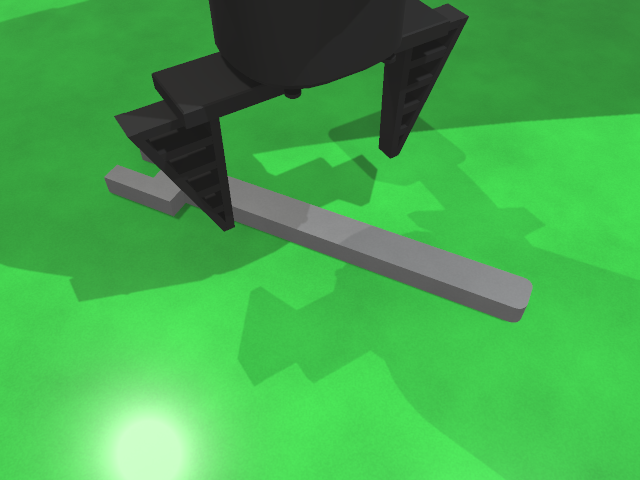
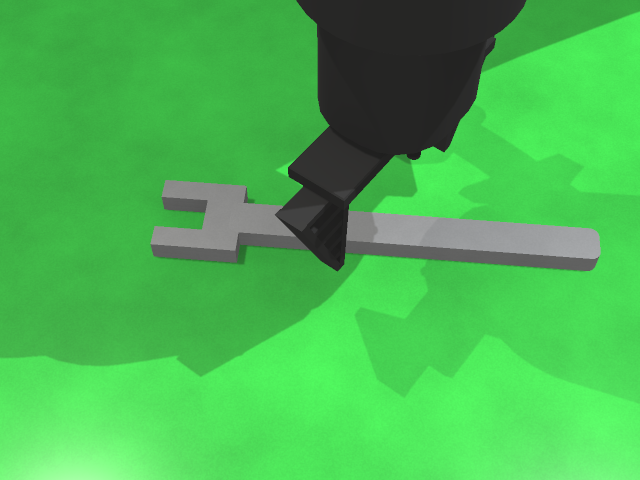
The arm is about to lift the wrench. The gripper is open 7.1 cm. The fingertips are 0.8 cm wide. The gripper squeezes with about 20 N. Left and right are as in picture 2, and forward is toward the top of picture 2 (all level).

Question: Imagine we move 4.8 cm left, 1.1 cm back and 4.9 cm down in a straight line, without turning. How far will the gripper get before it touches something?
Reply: About 4.7 cm
